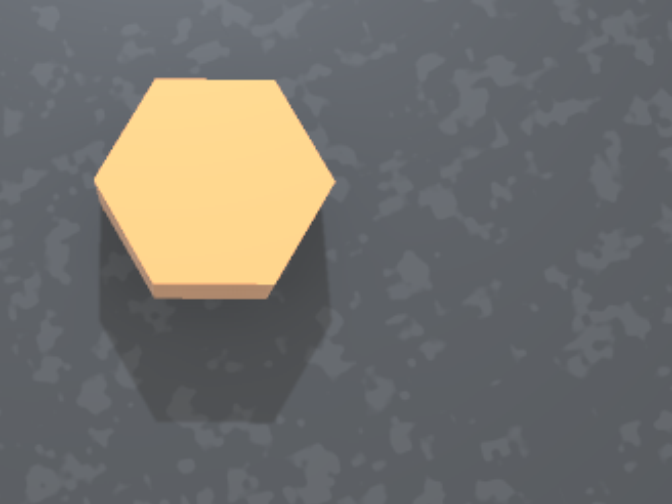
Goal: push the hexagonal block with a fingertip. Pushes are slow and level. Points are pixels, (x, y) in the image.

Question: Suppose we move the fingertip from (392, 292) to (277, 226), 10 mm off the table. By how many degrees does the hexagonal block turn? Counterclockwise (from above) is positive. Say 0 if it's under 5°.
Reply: 0

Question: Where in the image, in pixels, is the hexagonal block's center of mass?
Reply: (212, 192)

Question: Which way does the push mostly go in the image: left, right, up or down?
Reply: left
